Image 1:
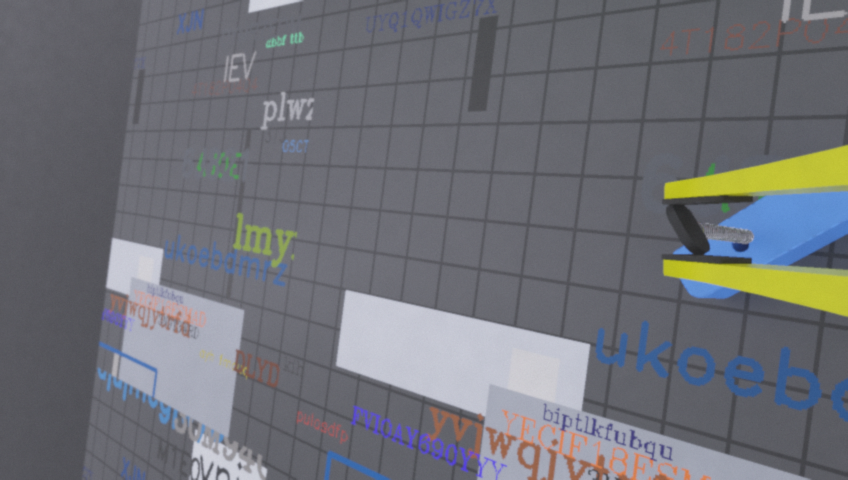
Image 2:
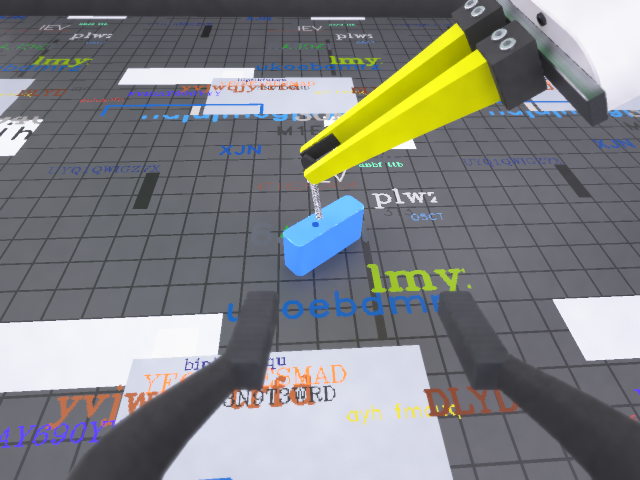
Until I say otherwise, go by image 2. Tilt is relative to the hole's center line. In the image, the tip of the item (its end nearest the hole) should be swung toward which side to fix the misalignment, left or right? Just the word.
left
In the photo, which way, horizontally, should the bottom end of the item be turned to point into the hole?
Left
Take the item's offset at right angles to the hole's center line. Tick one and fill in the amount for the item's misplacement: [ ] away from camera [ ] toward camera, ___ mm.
Away from camera, 2 mm
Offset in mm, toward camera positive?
-2 mm
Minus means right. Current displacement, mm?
-2 mm
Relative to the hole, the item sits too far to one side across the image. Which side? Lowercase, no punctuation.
right
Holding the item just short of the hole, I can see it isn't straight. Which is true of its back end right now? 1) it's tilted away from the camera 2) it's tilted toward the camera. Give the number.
2
